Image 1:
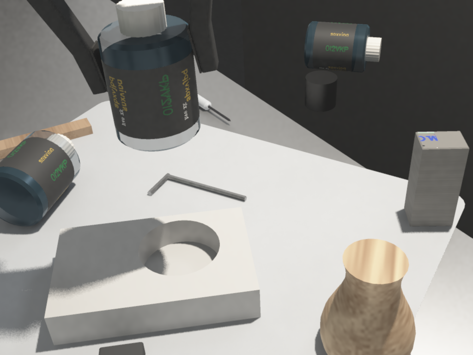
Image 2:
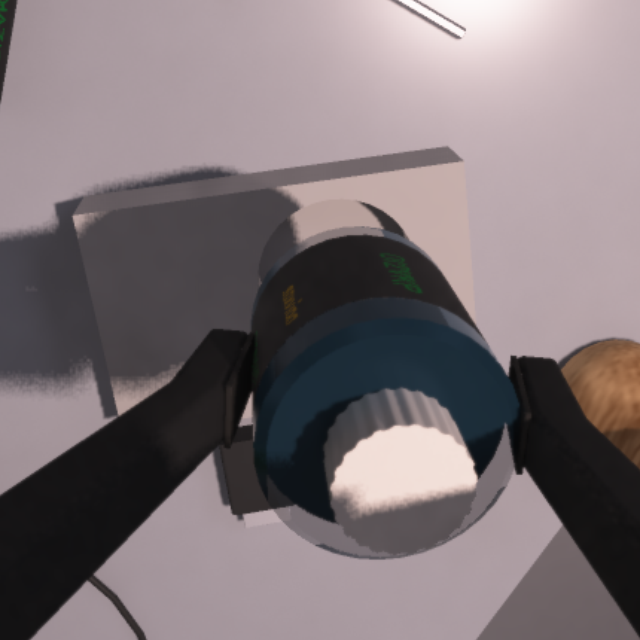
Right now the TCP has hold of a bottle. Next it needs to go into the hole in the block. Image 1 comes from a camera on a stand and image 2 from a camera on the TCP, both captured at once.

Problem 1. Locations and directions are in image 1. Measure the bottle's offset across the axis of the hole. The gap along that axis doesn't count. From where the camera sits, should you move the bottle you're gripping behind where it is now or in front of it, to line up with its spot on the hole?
In front

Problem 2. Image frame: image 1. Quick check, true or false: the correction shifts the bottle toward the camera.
True

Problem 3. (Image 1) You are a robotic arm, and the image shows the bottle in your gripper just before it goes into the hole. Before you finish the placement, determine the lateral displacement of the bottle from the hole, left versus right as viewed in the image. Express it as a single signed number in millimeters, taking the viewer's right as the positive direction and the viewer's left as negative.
-1.7 mm

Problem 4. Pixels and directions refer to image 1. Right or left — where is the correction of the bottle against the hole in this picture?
Right
